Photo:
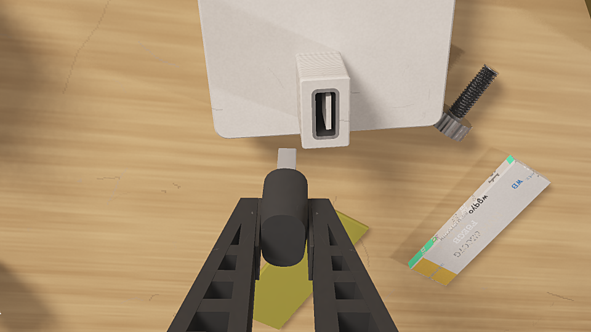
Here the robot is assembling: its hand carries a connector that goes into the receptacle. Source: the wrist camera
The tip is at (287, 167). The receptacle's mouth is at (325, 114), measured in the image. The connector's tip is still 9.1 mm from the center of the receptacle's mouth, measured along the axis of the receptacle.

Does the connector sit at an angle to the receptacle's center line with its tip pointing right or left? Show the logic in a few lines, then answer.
Tip at (287, 167)
20 mm back along its center line: (284, 215)
If it were straight, that would be at (291, 214)
The difference has a component of 7.3 px left
At about 4.43 px/mm, that's 7.3 / 4.43 = 1.6 mm
Its back end leans asin(1.6 / 20) = 5° that way, so its tip points right
Answer: right
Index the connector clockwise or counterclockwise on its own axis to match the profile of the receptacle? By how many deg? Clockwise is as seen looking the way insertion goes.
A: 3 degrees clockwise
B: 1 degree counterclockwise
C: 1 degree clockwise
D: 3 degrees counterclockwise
D
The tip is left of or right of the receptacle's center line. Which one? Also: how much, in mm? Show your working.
Tip at (287, 167), receptacle at (325, 114)
Gap along the axis ≈ 9.1 mm
Pushed straight in, it lands at (285, 150)
Its miss has a component of 45.4 px left
Scale that way ≈ 3.77 px/mm
Offset = 45.4 / 3.77 = 12.0 mm
Answer: 12.0 mm left
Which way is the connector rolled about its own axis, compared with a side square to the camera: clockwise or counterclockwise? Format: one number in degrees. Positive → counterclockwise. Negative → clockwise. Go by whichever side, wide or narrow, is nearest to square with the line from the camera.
+2
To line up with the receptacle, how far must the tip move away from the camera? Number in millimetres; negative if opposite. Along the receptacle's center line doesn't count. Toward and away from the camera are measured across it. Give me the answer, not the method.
-8.6
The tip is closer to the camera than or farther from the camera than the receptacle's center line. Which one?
farther
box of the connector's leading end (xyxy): [278, 147, 296, 187]
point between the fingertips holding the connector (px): (284, 214)
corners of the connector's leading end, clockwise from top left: (278, 147), (296, 148), (295, 187), (278, 187)
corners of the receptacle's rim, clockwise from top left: (315, 92), (335, 91), (335, 135), (316, 136)
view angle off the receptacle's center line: 27 degrees
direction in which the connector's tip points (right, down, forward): [0.02, -0.54, 0.84]
